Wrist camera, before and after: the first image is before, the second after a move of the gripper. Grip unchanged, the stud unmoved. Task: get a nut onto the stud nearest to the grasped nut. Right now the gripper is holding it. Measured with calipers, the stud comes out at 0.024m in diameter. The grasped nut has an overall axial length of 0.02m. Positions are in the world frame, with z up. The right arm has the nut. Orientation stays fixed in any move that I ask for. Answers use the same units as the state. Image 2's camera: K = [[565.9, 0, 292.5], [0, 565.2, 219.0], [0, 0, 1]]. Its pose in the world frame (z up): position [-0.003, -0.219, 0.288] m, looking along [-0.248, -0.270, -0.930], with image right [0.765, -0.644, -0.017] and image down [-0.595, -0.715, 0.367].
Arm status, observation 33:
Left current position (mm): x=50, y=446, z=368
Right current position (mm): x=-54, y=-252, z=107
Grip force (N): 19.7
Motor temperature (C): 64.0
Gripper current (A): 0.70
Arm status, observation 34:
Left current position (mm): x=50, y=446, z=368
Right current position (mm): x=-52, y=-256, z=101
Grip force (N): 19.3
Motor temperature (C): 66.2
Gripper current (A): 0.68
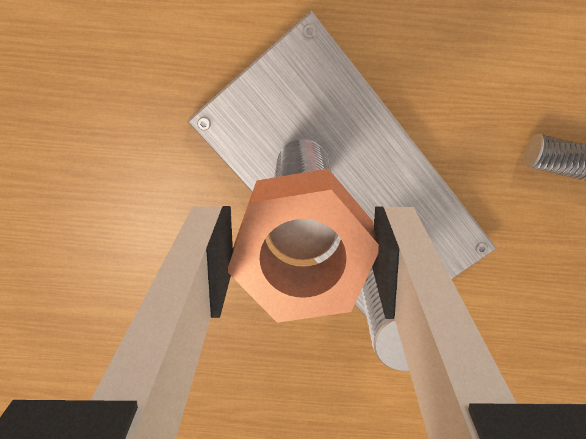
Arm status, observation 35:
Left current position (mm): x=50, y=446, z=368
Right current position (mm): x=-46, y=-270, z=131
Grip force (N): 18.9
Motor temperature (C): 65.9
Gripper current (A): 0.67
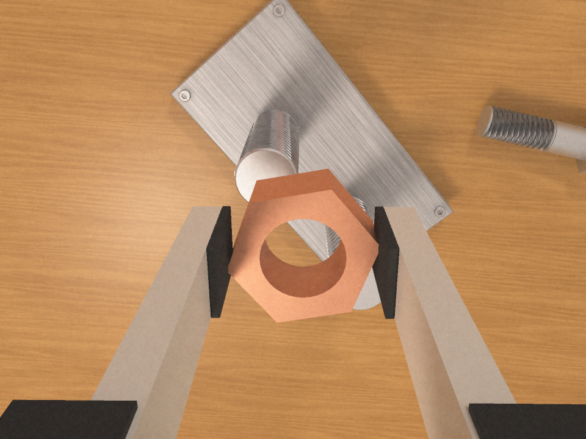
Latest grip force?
18.9 N

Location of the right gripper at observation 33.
x=-54, y=-252, z=107

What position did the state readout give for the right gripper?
x=-46, y=-270, z=131
